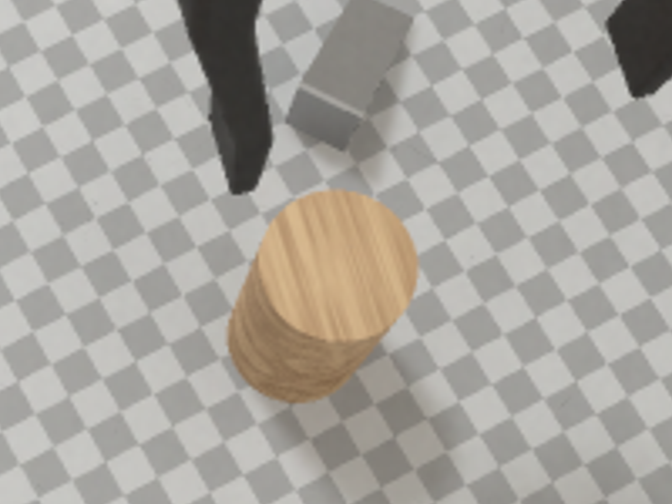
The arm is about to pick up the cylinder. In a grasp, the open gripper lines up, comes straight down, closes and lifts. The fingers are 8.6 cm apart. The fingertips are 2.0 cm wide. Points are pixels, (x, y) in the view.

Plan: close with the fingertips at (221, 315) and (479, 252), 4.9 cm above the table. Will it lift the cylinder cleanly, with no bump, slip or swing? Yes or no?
Yes
